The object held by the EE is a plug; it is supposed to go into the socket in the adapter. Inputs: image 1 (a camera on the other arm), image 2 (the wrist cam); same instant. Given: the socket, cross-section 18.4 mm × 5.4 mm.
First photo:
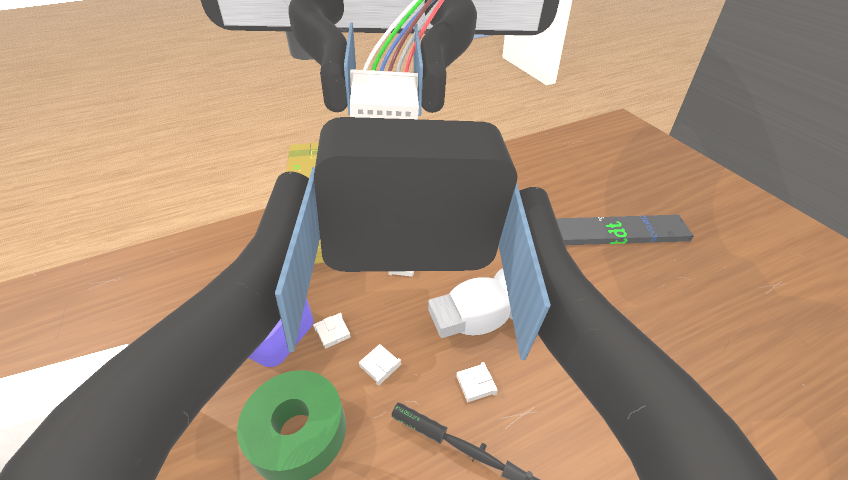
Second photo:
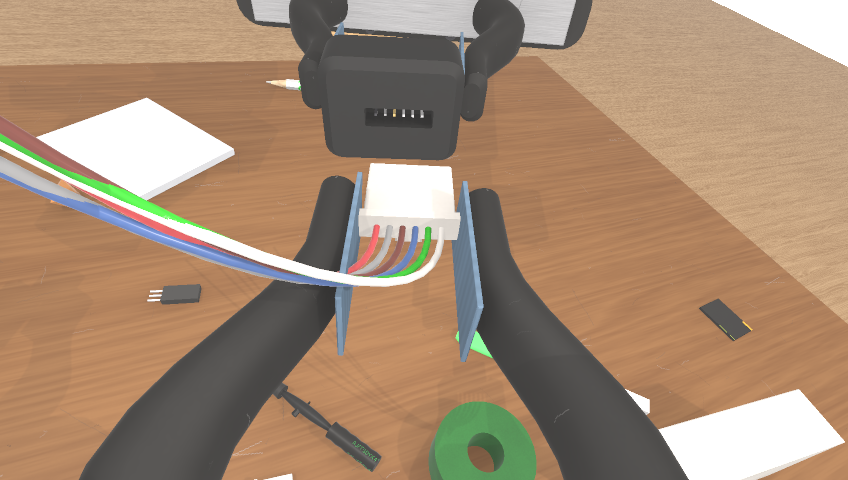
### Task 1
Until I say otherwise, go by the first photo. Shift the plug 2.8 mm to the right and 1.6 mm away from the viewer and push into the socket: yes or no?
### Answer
Yes. It's already straight, so go ahead.
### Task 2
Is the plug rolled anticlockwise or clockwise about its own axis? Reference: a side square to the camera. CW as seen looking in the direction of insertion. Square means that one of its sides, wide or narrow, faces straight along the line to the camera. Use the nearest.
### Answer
anticlockwise
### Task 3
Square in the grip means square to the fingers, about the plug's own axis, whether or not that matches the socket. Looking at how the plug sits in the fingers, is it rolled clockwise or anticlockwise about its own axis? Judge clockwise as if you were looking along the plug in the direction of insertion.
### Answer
anticlockwise
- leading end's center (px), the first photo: (384, 112)
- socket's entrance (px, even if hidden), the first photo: (400, 174)
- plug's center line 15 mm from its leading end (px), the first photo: (384, 85)
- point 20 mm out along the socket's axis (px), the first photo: (396, 128)
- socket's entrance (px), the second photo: (398, 118)
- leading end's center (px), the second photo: (410, 173)
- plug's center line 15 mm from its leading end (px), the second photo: (409, 216)
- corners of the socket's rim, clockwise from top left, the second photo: (364, 107), (433, 110), (432, 128), (364, 126)
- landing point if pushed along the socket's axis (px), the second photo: (410, 114)
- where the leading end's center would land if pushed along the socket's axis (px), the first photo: (387, 169)
